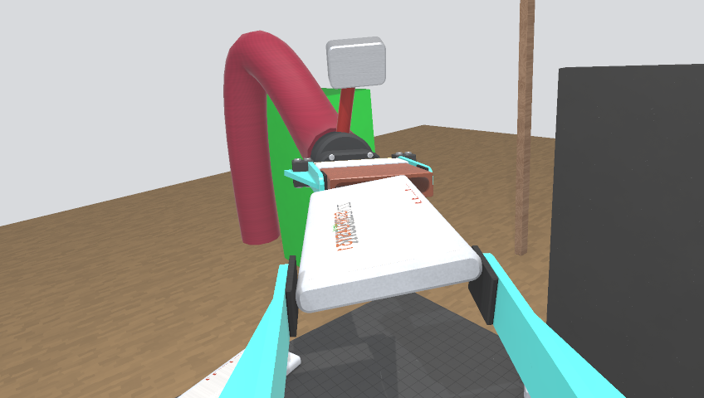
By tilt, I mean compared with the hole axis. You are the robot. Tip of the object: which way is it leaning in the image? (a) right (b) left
a
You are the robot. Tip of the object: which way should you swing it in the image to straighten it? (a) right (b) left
b
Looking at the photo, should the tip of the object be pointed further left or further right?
It should be pointed further left.
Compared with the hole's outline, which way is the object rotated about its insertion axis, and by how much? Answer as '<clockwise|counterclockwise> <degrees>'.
counterclockwise 9
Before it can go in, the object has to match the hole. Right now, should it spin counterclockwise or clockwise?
clockwise
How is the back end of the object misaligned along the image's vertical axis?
Tilted down
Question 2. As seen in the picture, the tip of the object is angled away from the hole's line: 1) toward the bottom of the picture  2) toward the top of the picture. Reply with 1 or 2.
2
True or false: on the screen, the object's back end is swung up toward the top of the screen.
False
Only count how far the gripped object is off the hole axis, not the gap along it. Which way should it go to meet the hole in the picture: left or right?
Right
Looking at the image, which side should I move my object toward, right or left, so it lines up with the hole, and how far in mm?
Right, 16.7 mm
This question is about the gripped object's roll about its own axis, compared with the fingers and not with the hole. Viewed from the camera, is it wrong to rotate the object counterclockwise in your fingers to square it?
Yes
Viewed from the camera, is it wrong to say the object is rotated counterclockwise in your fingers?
No
